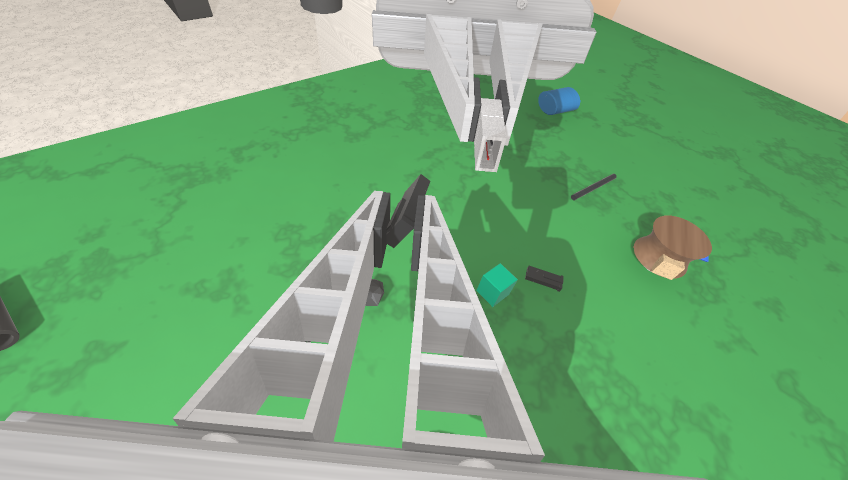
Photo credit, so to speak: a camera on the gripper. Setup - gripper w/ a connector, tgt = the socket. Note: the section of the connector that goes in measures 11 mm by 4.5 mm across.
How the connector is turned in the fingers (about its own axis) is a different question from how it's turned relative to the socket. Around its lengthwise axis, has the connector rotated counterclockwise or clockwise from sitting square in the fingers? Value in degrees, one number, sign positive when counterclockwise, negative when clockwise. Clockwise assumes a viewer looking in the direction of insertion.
-31

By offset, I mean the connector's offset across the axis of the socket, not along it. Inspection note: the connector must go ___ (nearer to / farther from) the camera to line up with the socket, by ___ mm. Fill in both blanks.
Nearer to, 13.8 mm

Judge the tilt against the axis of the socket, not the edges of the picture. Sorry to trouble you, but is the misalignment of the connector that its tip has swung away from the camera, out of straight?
Yes

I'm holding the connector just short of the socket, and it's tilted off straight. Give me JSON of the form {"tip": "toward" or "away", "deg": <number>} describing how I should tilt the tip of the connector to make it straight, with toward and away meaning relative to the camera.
{"tip": "toward", "deg": 8}

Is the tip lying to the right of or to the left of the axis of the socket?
left

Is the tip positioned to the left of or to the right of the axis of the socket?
left

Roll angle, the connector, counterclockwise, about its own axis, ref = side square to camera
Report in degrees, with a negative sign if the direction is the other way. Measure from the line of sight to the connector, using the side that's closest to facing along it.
-16

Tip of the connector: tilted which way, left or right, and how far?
8° to the right

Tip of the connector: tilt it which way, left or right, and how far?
8° to the left

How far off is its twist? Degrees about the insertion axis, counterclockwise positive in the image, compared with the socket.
-31

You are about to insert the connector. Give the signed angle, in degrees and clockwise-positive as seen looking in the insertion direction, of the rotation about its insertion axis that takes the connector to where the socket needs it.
-31°

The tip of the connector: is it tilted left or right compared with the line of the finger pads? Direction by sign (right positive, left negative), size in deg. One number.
+9
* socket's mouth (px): (490, 155)
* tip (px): (417, 186)
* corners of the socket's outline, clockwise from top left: (485, 139), (501, 141), (494, 169), (479, 167)
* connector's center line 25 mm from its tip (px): (399, 228)
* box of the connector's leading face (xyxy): [404, 173, 430, 198]
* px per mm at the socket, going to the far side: 2.5
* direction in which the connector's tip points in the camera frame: [0.23, -0.66, 0.71]

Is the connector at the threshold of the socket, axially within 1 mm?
yes
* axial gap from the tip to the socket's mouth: 0.7 mm
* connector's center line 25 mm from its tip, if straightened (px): (411, 237)
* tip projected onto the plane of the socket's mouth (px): (417, 185)
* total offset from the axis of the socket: 28.9 mm
